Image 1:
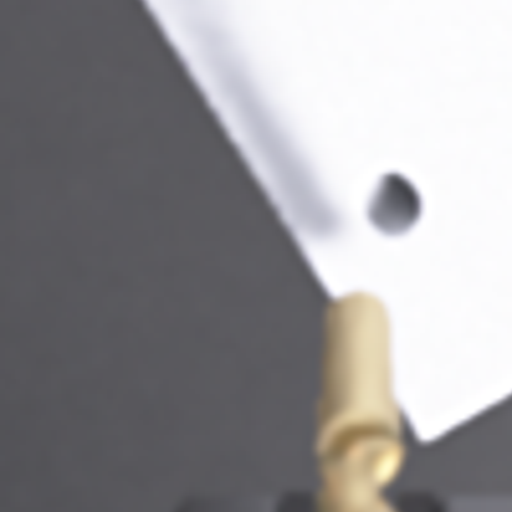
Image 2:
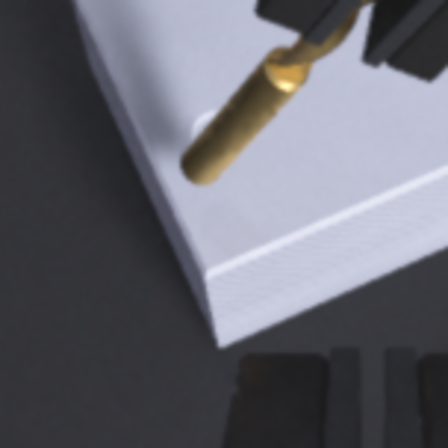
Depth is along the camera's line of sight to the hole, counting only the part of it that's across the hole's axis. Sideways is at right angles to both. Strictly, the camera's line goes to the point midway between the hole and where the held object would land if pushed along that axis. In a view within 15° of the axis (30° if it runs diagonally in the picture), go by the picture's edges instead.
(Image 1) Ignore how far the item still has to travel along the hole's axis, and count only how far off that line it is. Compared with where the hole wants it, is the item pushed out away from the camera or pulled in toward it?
Pushed out
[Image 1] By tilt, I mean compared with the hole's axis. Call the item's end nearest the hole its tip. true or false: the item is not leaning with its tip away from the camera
false
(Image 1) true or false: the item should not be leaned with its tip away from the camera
true
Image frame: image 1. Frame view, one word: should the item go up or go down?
up
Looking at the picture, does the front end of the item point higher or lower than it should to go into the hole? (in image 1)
higher
